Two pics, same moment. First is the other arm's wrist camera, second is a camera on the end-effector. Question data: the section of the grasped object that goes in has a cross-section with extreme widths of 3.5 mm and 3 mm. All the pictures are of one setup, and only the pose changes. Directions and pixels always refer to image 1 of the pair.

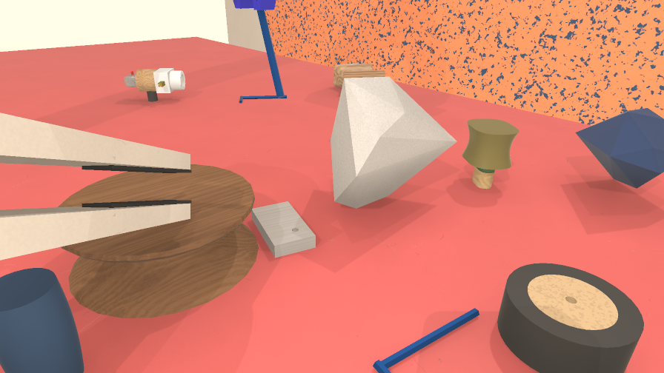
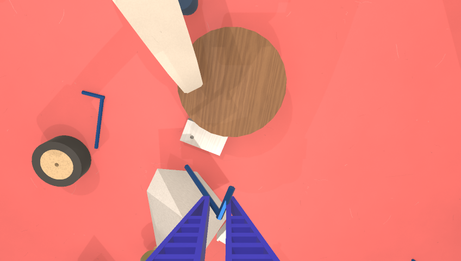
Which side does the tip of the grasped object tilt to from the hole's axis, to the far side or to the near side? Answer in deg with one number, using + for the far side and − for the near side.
-28.4
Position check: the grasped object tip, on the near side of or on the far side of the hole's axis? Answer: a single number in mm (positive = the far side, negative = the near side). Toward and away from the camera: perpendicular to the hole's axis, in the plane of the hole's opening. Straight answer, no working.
+3
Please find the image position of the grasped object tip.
(280, 97)
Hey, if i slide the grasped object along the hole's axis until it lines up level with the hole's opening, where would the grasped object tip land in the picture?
(286, 227)
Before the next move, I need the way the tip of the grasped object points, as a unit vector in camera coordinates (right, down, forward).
[0.23, 0.97, -0.02]

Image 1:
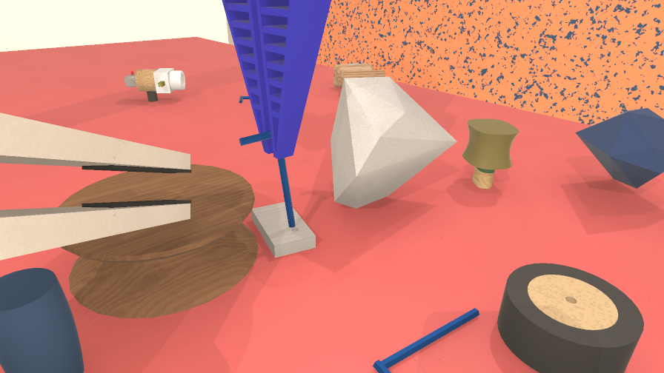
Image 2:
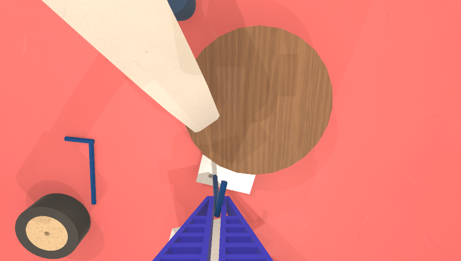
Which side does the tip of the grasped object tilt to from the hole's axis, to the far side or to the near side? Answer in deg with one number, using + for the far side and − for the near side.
-1.0
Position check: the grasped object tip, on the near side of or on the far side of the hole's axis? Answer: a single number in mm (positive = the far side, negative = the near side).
+2
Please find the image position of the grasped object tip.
(292, 226)
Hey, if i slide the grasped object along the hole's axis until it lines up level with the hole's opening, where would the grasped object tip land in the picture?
(292, 227)
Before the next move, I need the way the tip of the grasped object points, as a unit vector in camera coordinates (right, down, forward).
[0.10, 0.90, 0.43]
